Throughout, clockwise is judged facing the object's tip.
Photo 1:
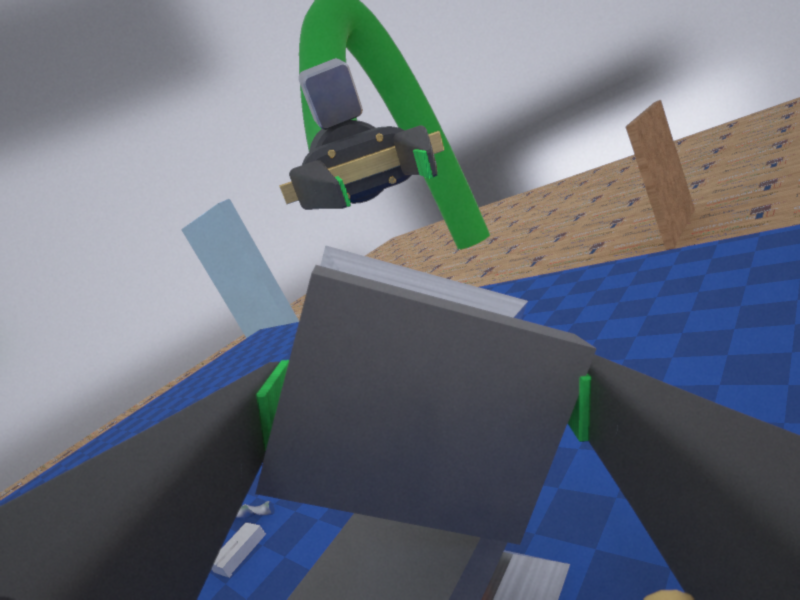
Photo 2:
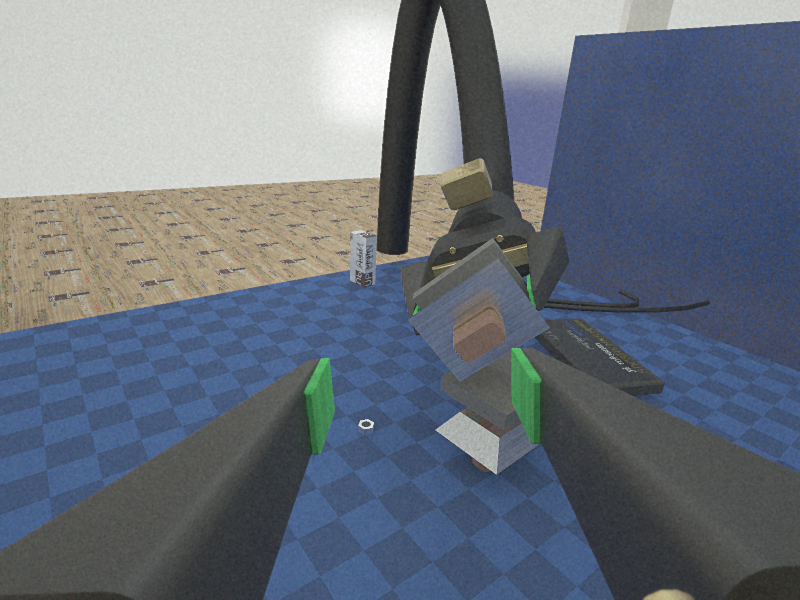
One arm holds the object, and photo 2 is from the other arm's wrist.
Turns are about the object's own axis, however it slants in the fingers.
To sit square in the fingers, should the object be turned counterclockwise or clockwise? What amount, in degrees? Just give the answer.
Clockwise, 20.0 degrees
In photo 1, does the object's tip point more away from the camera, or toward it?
Away
